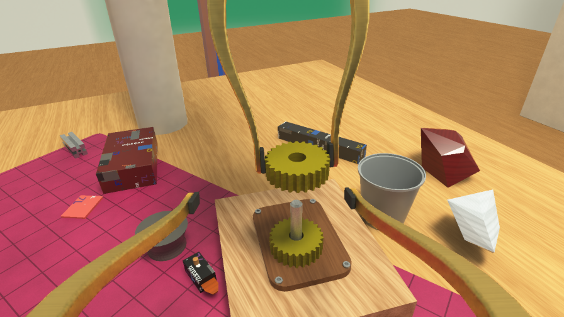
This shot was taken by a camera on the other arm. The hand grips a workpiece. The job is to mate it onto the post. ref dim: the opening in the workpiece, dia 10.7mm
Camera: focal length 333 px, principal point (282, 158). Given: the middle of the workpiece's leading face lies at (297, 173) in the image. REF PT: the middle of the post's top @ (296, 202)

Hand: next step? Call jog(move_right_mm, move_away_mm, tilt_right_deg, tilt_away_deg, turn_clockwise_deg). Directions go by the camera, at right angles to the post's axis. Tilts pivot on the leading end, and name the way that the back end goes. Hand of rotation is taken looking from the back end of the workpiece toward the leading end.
jog(-0.5, 5.0, 0, 0, 0)
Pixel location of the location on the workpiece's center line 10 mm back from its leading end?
(297, 159)
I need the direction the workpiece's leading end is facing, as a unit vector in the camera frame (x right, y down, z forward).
[0.02, 0.85, 0.53]
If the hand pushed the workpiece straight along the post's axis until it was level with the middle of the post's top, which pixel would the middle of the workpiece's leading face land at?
(297, 207)
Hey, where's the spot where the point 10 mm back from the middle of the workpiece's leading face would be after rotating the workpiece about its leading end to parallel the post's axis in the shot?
(297, 159)
